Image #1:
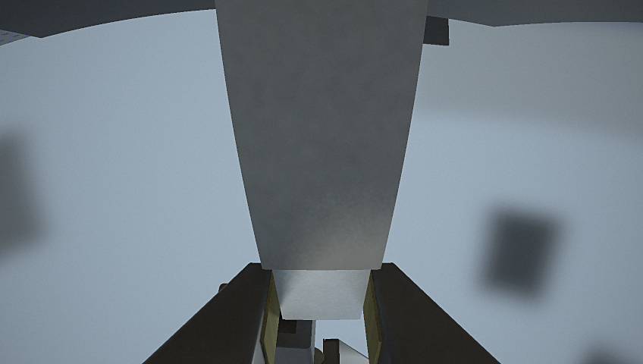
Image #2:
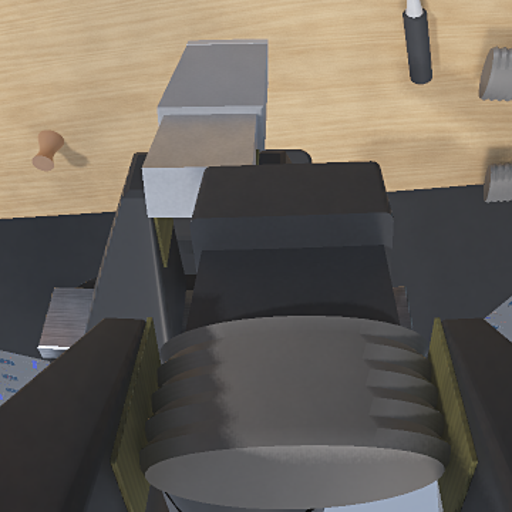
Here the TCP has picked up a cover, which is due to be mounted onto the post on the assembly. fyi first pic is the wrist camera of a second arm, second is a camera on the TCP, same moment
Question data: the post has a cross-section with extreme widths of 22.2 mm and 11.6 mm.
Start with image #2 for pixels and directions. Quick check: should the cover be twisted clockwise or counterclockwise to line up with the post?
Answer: clockwise

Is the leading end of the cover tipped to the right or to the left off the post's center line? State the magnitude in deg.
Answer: 1.4° right

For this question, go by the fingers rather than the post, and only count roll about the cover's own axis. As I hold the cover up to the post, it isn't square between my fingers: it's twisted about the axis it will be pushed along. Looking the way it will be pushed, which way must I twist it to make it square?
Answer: Clockwise

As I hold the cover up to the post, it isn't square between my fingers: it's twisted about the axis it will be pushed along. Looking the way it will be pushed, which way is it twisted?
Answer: Counterclockwise

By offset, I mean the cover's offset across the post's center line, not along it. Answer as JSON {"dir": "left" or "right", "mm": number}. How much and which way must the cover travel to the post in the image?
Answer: {"dir": "left", "mm": 19.0}

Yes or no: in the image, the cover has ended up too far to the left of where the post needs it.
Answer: No

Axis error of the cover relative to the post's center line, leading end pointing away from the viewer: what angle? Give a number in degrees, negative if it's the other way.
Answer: -1.0
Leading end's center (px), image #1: [261, 314]
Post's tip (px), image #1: [321, 302]
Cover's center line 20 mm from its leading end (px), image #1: [270, 338]
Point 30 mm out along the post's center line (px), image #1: [321, 339]
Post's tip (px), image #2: [198, 193]
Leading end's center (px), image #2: [293, 214]
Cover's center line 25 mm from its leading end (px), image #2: [293, 297]
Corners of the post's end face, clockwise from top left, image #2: [141, 167], [252, 166], [254, 217], [147, 217]
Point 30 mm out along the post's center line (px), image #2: [179, 282]
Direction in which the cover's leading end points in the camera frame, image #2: [-0.01, -0.47, 0.88]
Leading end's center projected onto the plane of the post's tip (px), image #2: [292, 193]
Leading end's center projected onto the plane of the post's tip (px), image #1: [257, 302]

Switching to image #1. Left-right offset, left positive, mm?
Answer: 18.8 mm

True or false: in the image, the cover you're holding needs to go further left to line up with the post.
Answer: False
